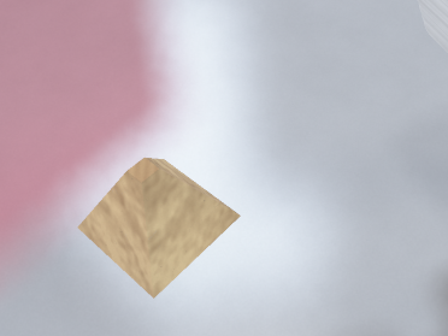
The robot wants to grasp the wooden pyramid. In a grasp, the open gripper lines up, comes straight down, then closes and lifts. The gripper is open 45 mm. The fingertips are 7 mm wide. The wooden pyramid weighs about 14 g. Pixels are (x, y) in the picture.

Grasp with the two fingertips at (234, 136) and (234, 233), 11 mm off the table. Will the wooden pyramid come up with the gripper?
No.
